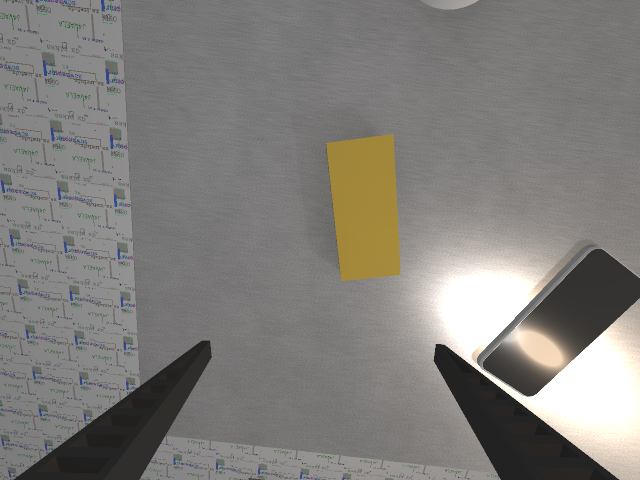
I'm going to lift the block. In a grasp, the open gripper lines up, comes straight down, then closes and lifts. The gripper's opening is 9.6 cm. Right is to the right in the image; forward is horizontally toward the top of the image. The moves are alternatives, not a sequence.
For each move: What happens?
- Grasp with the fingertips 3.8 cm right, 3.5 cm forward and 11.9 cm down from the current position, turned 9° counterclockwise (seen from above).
It's held firmly, and lifts cleanly.
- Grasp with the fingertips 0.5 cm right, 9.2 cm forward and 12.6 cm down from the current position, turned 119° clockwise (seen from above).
It slips out as the fingers close.
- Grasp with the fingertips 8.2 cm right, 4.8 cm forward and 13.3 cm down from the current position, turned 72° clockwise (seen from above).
The fingers miss it, and close on air.
